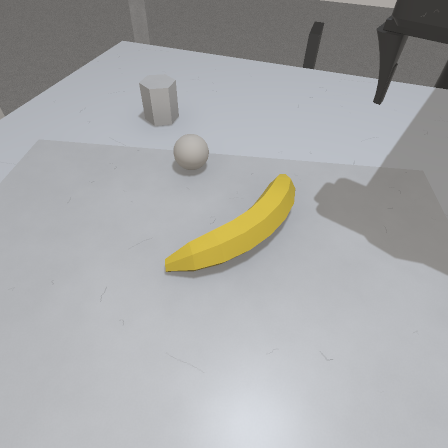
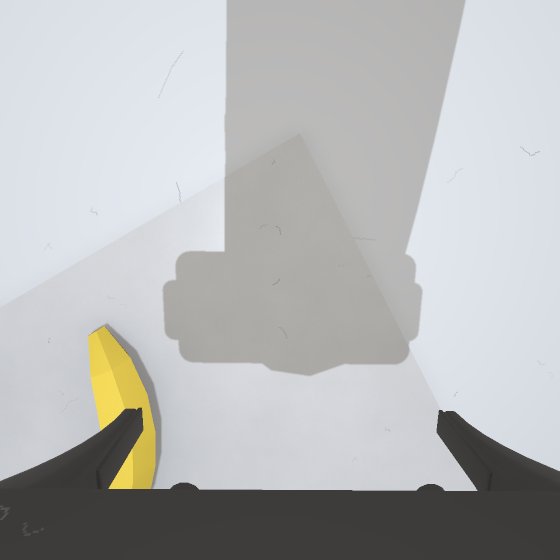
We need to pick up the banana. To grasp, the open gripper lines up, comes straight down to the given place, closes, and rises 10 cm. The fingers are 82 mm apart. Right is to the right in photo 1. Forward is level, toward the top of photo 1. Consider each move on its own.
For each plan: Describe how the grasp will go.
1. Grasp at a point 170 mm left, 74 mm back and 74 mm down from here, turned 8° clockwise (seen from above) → The fingers miss it, and close on air.
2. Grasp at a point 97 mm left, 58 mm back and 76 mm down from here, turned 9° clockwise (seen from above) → A finger hits the banana on the way in.
